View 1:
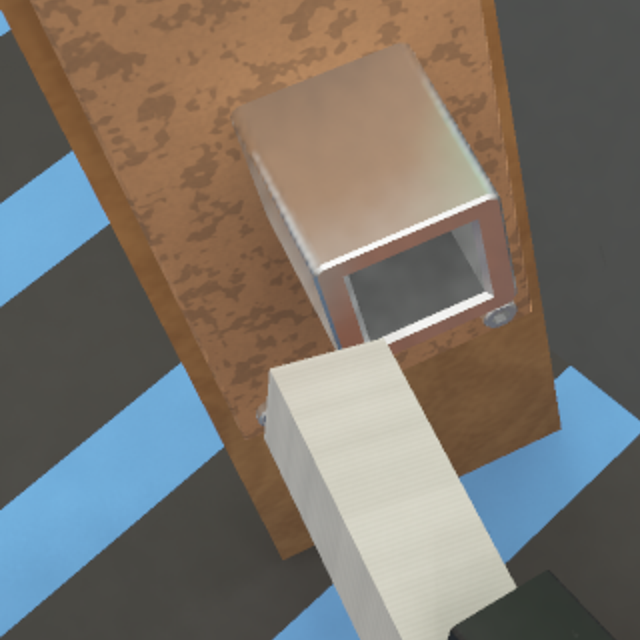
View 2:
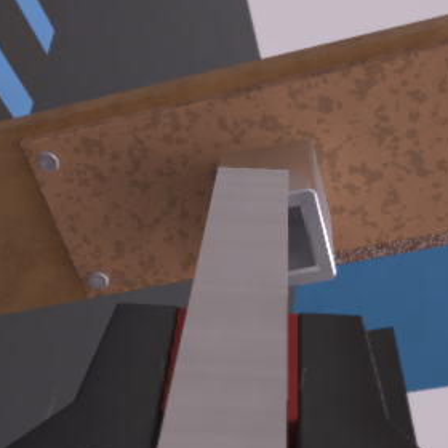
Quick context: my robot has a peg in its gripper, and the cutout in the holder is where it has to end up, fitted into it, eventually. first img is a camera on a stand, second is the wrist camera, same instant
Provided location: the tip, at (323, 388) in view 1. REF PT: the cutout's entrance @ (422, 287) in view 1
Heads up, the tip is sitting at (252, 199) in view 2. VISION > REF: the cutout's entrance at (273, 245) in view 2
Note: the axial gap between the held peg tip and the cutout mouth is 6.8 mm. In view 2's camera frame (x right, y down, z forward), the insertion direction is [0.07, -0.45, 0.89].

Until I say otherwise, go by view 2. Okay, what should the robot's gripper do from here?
Turn the peg 16 degrees counterclockwise, as seen from its rear end. Shift the peg 4.6 mm right and 14.0 mm away from the camera. Then push it straight in.
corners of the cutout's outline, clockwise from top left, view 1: (350, 278), (473, 225), (488, 296), (372, 347)
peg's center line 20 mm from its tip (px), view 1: (396, 534)
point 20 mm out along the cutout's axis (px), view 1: (497, 423)
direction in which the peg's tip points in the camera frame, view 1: [-0.49, -0.76, 0.43]
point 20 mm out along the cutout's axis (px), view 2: (270, 305)
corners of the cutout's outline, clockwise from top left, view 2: (229, 221), (300, 207), (315, 268), (247, 280)
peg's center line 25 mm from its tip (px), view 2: (244, 276)
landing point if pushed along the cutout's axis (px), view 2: (254, 182)
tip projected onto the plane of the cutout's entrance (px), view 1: (300, 341)
